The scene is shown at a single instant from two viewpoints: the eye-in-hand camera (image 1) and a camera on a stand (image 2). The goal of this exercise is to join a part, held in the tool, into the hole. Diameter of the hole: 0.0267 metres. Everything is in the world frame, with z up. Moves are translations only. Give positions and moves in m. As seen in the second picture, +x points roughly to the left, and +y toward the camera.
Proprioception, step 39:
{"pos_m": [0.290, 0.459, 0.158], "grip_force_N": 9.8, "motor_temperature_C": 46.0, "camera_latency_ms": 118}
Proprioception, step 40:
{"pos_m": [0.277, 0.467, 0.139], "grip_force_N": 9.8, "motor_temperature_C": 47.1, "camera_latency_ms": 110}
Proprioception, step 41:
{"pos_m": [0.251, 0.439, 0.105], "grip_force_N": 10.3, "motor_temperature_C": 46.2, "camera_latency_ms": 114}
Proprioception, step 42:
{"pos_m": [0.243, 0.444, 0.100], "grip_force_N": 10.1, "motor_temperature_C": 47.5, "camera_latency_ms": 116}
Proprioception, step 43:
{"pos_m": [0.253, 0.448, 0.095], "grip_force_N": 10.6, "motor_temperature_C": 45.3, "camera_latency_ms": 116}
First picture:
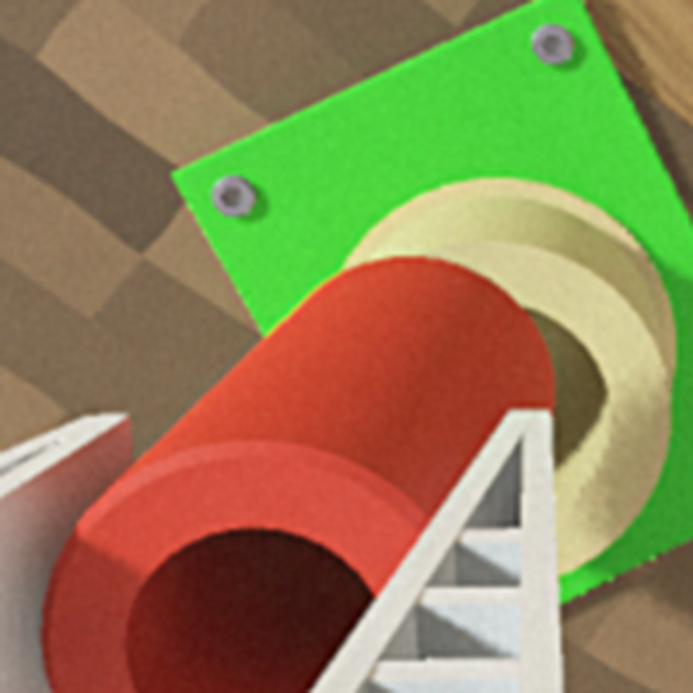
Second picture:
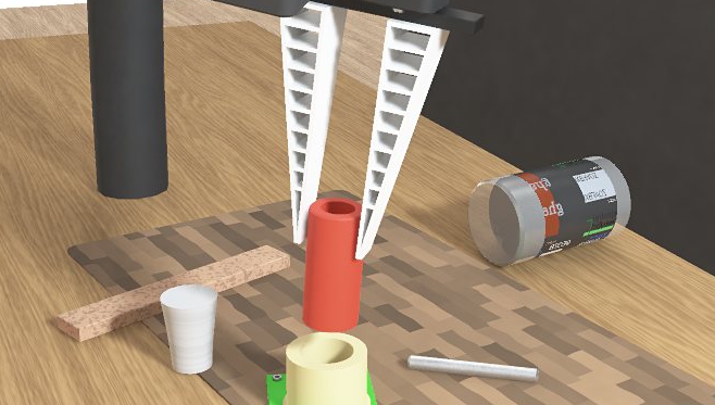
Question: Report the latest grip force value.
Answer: 10.6 N
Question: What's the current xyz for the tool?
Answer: [0.253, 0.448, 0.095]
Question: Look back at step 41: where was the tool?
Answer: [0.251, 0.439, 0.105]
